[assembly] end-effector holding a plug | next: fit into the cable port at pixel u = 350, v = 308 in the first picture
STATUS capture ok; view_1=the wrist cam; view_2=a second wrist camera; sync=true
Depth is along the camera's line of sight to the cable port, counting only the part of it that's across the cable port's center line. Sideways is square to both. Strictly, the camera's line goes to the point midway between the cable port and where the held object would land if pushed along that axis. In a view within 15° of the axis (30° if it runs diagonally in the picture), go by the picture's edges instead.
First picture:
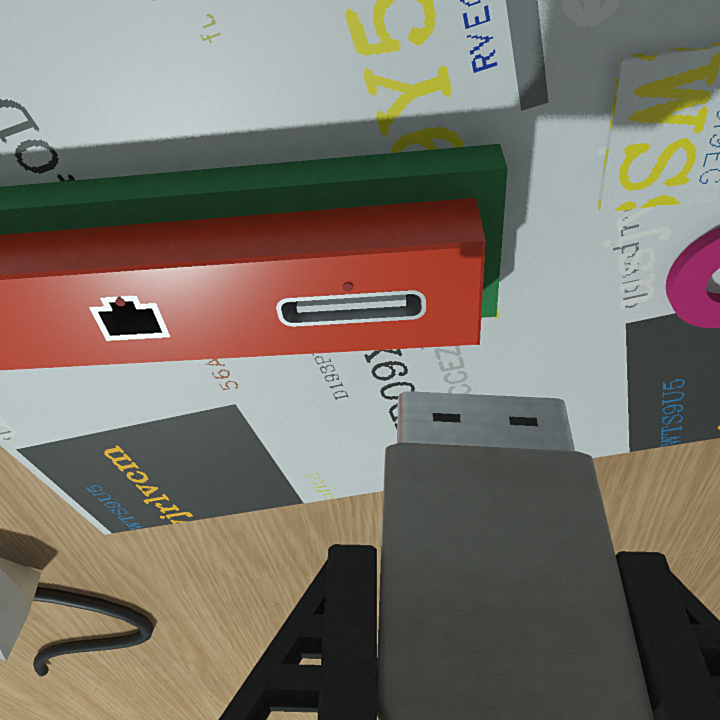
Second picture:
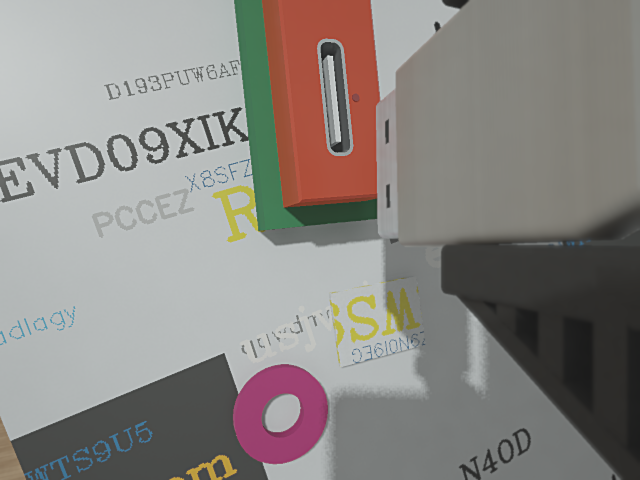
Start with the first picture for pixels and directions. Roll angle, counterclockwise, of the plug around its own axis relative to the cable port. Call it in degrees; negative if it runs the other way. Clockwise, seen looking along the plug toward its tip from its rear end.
-6

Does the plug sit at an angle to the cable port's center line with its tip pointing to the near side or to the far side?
near side

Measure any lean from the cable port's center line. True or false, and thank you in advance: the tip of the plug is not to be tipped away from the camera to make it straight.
False

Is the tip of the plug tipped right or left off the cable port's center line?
right

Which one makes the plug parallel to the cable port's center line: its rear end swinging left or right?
right

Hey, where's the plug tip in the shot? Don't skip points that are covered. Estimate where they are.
(480, 403)

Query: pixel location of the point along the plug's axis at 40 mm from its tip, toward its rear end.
(503, 653)

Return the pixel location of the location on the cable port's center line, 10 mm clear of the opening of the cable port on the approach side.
(348, 342)

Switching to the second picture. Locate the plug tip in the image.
(387, 170)

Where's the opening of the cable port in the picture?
(335, 97)

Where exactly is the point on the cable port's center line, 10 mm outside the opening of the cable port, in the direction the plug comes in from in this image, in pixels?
(350, 84)

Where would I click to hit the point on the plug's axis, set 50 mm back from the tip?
(626, 60)

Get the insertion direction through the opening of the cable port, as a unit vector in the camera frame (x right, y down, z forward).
[-0.33, 0.01, 0.94]

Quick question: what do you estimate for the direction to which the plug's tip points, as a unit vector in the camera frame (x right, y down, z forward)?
[-0.27, 0.04, 0.96]

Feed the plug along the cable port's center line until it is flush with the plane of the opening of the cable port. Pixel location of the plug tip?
(339, 186)

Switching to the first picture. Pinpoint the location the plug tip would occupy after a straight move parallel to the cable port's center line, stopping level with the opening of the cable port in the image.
(465, 306)

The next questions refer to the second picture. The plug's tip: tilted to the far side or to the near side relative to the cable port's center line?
far side

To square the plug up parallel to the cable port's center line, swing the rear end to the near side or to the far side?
far side

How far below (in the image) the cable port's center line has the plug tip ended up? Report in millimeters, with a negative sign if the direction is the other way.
+20

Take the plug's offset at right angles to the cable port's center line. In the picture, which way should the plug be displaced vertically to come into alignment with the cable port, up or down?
Up
